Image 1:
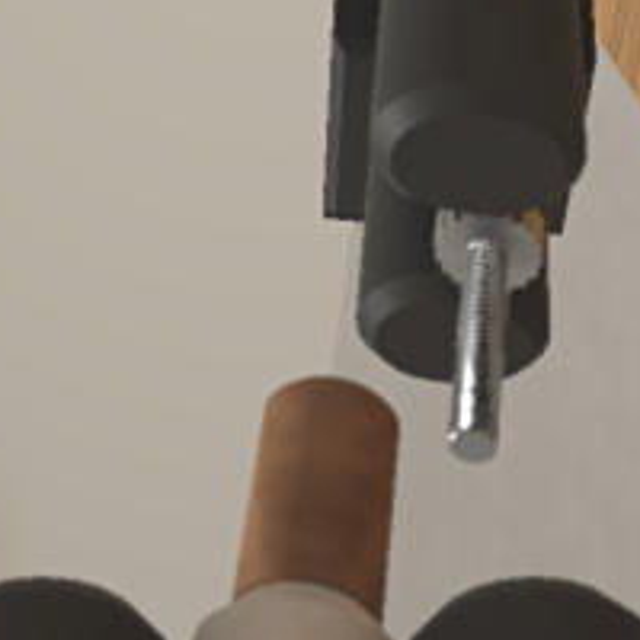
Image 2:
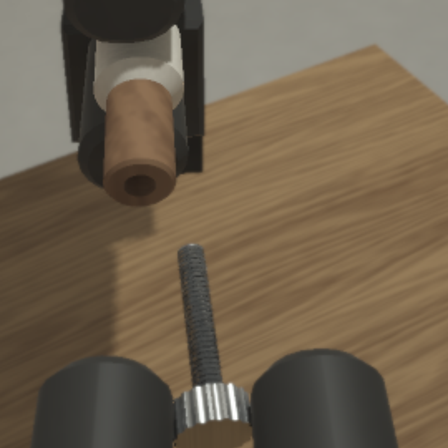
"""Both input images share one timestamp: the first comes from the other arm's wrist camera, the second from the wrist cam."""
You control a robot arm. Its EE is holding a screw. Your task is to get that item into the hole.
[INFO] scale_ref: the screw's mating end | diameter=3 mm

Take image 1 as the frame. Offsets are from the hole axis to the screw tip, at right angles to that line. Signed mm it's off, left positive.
-8.0 mm
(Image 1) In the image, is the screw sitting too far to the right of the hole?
Yes
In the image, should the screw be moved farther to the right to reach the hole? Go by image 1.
No
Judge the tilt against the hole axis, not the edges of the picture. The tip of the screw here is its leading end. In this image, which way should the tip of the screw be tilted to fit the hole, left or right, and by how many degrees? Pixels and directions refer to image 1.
Right, 2 degrees
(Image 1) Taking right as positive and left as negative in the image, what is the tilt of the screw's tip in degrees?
-2°
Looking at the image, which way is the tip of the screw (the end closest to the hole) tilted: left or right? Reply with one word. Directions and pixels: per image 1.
left
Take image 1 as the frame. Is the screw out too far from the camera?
Yes
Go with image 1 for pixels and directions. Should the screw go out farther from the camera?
No
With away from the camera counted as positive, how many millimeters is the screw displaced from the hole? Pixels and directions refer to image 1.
5.0 mm
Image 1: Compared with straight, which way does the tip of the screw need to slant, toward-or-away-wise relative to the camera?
Away from the camera
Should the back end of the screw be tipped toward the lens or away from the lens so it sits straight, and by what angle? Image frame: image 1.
Toward the lens, 3°
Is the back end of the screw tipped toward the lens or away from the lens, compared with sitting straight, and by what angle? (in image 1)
Away from the lens, 3°
